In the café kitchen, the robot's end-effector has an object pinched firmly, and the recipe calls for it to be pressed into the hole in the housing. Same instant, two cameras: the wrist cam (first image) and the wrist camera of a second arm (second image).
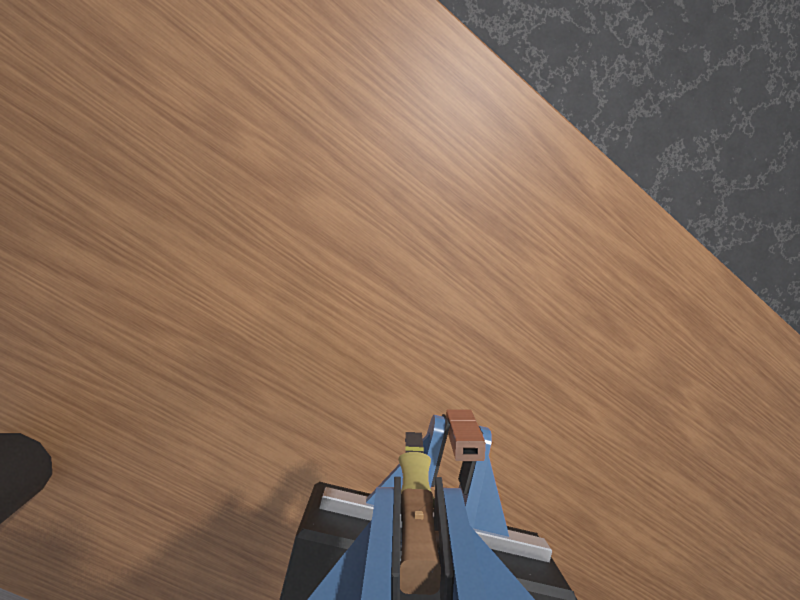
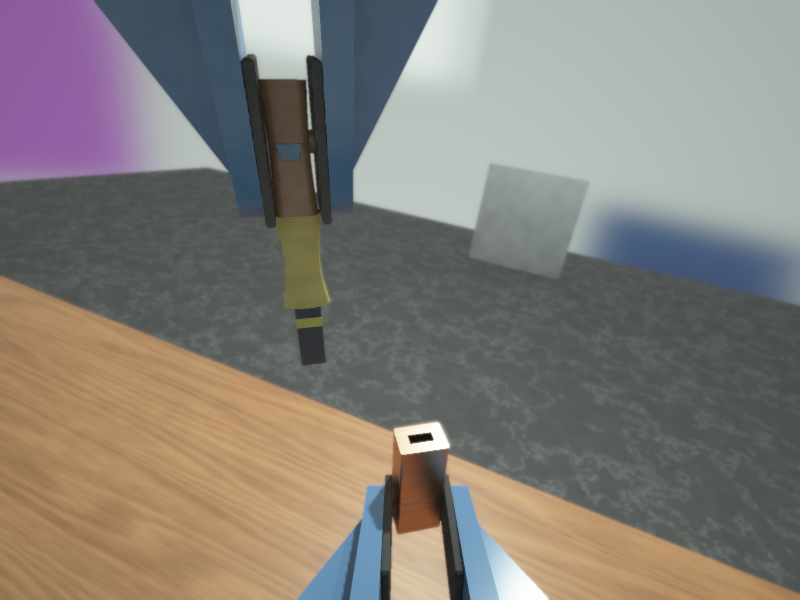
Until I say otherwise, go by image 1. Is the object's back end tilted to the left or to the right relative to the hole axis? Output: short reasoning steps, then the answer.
Tip at (413, 435)
50 mm back along its center line: (418, 543)
If it were straight, that would be at (426, 547)
The difference has a component of 7.3 px to the left
At about 4.44 px/mm, that's 7.3 / 4.44 = 1.6 mm
Its back end leans asin(1.6 / 50) = 2° that way, so its tip points to the right
Answer: Left

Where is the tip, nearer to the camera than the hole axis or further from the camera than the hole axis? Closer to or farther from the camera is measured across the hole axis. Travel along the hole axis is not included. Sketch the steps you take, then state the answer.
Image 1: tip at (413, 435), hole at (470, 451)
Image 2: tip at (313, 361), hole at (420, 437)
Let g be the gap along the axis, d the offset away from image 1's camera, and s the offset to the right in image 1
s ≈ -18.7 mm
In image 1 it looks -10.6 mm out along the axis: 0.53 g + 0.84 d + 0.09 s = -10.6
In image 2 it looks 14.7 mm out along the axis: 0.72 g - 0.57 d + 0.39 s = 14.7
Solving: g = 14.8 mm, d = -19.9 mm
Answer: Nearer

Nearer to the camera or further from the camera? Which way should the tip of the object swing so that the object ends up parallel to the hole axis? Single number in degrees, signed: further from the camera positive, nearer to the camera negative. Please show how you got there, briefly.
If it were straight, the object would be seen about 29° from end-on
It's seen about 28° from end-on
Its back end leans 29 - 28 = 1° nearer to the camera, so its tip points further from the camera
Answer: -1
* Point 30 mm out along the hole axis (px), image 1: (489, 502)
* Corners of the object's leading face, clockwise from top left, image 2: (301, 359), (325, 357), (326, 363), (301, 365)
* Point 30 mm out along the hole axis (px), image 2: (429, 326)
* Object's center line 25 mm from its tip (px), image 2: (302, 262)
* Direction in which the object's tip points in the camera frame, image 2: [0.00, 0.90, 0.43]
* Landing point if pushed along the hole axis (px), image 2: (316, 409)
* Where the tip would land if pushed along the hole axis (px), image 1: (411, 415)

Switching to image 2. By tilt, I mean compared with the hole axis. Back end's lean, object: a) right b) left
b

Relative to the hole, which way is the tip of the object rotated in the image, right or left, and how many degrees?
Right, 2 degrees
